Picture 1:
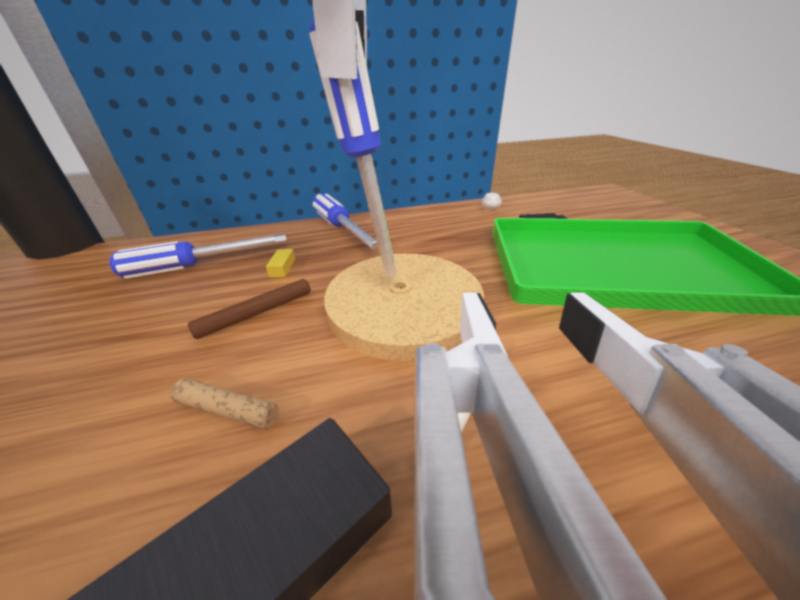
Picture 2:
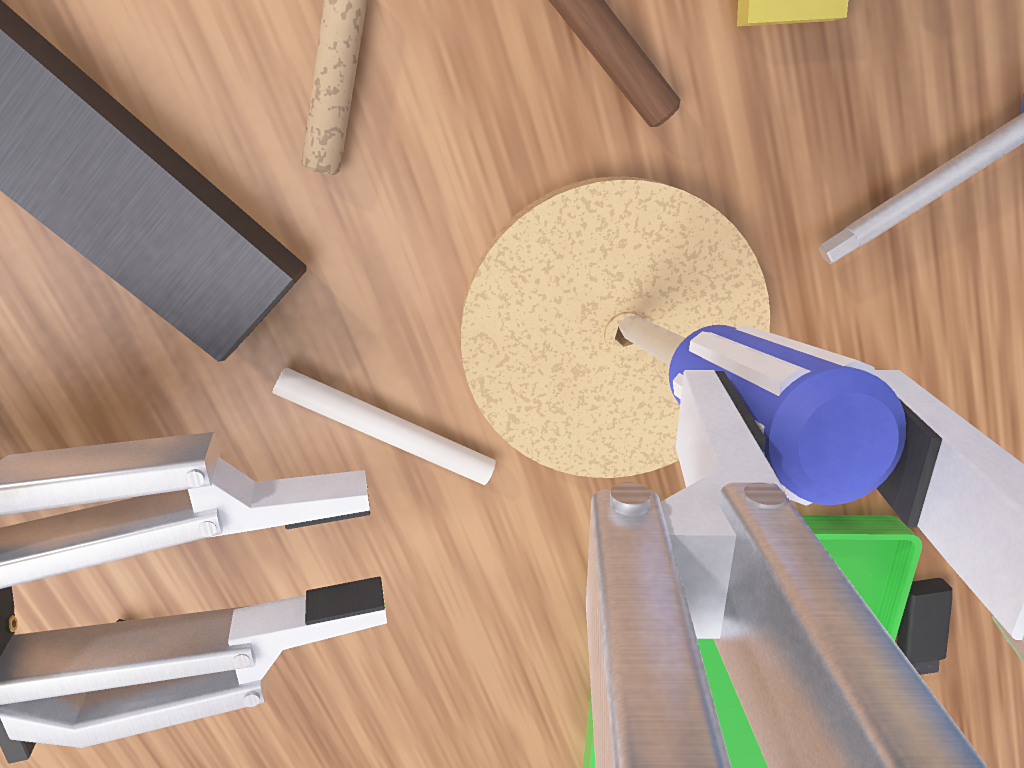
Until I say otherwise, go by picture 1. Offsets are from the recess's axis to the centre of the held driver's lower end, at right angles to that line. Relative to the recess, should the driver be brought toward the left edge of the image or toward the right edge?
It should be brought toward the right edge.
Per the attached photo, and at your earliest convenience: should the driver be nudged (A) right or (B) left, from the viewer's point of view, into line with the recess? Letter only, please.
A
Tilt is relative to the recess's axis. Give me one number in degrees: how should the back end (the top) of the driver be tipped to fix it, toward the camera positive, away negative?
+2°
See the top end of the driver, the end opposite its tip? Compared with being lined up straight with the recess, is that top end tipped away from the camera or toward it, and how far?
Away from the camera, 2 degrees.
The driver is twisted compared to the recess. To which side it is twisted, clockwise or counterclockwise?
Clockwise
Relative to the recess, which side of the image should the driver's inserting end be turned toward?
Left
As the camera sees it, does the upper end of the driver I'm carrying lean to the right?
No
